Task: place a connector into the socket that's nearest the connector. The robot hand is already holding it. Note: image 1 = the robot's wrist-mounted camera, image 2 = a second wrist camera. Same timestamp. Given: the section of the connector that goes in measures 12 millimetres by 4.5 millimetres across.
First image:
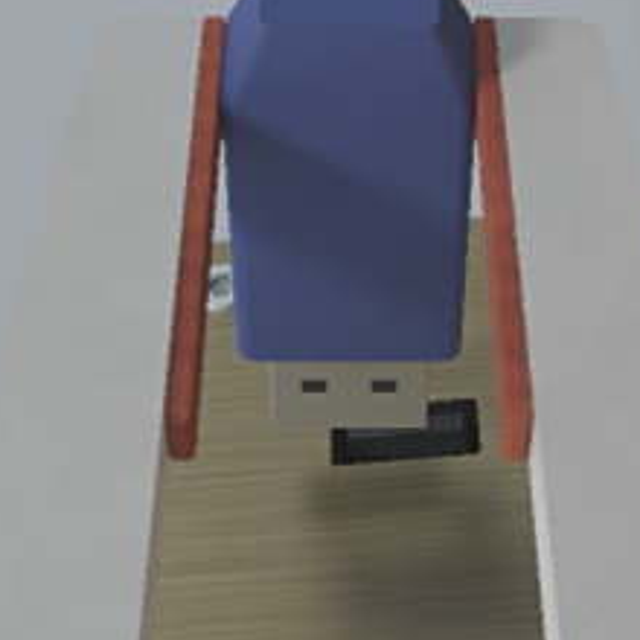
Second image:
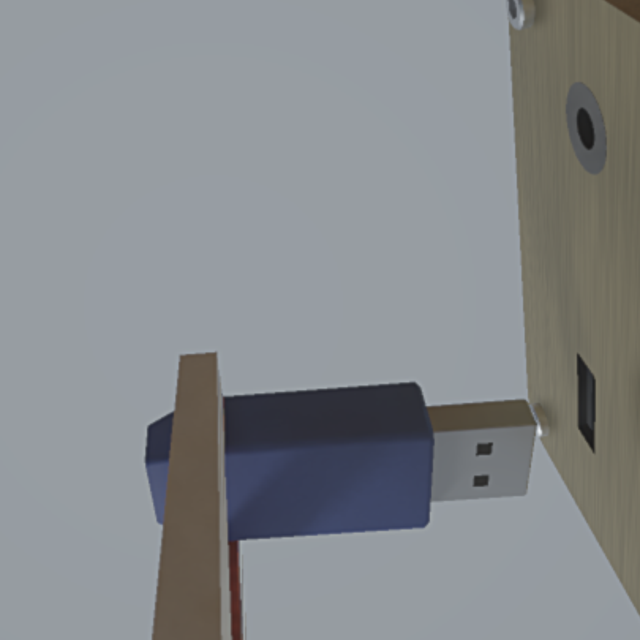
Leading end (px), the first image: (349, 403)
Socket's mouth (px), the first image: (404, 431)
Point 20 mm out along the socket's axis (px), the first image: (373, 301)
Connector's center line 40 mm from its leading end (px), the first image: (349, 41)
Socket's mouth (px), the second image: (586, 404)
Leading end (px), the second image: (526, 447)
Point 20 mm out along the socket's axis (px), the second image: (417, 444)
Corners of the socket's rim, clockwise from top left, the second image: (576, 351), (595, 377), (595, 455), (577, 427)
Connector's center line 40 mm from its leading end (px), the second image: (190, 471)
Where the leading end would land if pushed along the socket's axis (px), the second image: (590, 432)
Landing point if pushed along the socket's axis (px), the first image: (361, 449)

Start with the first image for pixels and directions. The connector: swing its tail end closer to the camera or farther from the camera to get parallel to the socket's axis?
Closer

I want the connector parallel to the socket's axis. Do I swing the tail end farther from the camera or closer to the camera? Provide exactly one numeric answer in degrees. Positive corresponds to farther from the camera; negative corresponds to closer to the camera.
-4

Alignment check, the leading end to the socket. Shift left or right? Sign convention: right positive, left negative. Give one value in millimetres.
+4

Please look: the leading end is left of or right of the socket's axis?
Left

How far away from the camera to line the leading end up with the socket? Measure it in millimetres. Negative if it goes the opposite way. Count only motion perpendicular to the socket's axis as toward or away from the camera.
0

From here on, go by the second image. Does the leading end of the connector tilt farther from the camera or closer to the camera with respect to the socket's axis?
Farther

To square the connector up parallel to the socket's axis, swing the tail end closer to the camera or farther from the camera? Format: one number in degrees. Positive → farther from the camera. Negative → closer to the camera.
+2
